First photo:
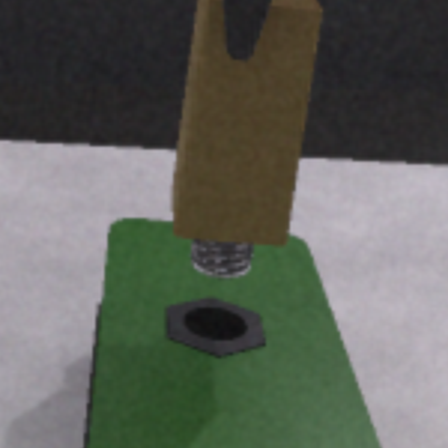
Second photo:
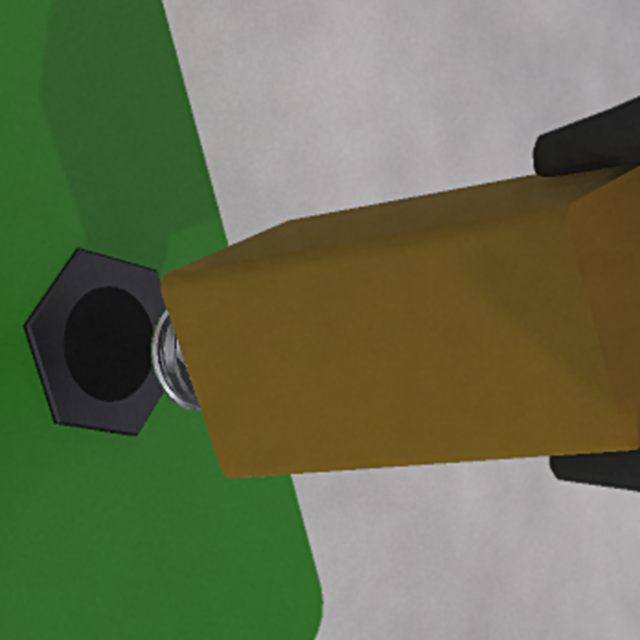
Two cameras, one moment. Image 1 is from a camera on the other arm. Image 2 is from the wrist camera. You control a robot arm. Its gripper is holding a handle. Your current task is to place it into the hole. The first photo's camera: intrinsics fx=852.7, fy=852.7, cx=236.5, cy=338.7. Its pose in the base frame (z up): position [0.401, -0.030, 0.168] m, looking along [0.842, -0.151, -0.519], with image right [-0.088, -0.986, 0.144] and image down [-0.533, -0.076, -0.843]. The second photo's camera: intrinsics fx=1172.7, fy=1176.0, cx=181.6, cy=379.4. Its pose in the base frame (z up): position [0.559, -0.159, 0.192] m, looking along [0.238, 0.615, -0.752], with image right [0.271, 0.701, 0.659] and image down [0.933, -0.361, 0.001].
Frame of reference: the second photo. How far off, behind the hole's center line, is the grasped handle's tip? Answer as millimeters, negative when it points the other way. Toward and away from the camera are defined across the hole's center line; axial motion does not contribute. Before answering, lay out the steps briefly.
The second photo: tip at x=192, y=354, hole at x=110, y=344
The first photo: tip at x=220, y=263, hole at x=215, y=323
Let g be the gap along the axis, d the offset away from the second photo's camera, and s the offset downward in the second photo
s ≈ 1.8 mm
In the second photo it looks 11.2 mm out along the axis: 0.61 g + 0.79 d - 0.01 s = 11.2
In the first photo it looks 15.2 mm out along the axis: 0.86 g + 0.09 d + 0.5 s = 15.2
Solving: g = 16.5 mm, d = 1.5 mm
Answer: +1.5

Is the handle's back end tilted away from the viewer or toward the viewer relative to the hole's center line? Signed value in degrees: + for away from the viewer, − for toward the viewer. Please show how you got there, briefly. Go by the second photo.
If it were straight, the handle would be seen about 42° from end-on
It's seen about 41° from end-on
Its back end leans 42 - 41 = 1° toward the viewer, so its tip points away from the viewer
Answer: -1

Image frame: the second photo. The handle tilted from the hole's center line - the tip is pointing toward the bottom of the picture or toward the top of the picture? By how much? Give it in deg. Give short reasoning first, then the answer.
Tip at x=192, y=354
50 mm back along its center line: x=500, y=313
If it were straight, that would be at x=504, y=346
The difference has a component of 33.4 px toward the top of the picture
At about 9.44 px/mm, that's 33.4 / 9.44 = 3.5 mm
Its back end leans asin(3.5 / 50) = 4° that way, so its tip points toward the bottom of the picture
Answer: 4° down

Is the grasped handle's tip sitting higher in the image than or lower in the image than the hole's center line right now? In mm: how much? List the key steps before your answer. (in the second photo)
Tip at x=192, y=354, hole at x=110, y=344
Gap along the axis ≈ 16.4 mm
Pushed straight in, it lands at x=118, y=355
Its miss has a component of 12.1 px toward the bottom of the picture
Scale that way ≈ 6.75 px/mm
Offset = 12.1 / 6.75 = 1.8 mm
Answer: 1.8 mm lower
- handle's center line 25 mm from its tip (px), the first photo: x=233, y=173
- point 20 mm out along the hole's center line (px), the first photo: x=225, y=255
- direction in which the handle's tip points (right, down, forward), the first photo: [-0.14, 0.80, 0.58]
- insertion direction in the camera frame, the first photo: [-0.14, 0.84, 0.52]
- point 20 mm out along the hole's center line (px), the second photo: x=201, y=340
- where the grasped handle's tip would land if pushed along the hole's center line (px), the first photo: x=211, y=318
